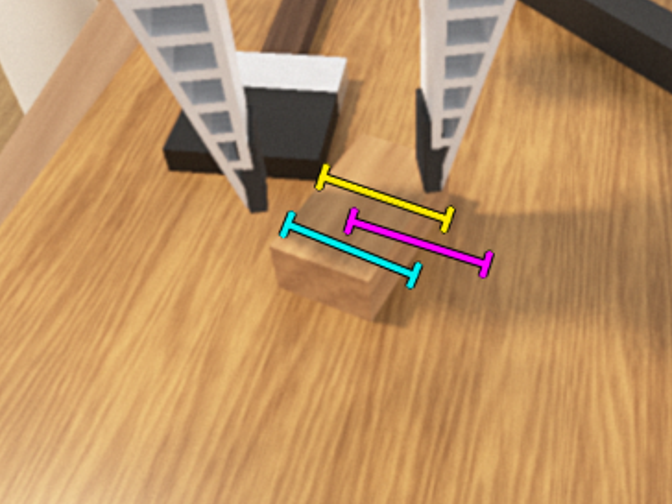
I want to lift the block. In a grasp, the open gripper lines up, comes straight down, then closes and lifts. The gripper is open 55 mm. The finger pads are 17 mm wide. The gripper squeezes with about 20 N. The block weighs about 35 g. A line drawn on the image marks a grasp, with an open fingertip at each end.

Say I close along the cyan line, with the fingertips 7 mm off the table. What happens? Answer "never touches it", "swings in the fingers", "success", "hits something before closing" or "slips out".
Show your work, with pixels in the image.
Open fingertips: (287, 224) and (414, 275)
Way in: clear.
The fingers overlap it by 15 mm from their tips.
Width at the pads: 38 mm
Once gripped, the pads press on it head-on.
Weight: about 35 g
Center of mass: (365, 221), 12 mm horizontally from the middle of where it's gripped
The pads can hold that.
Answer: success
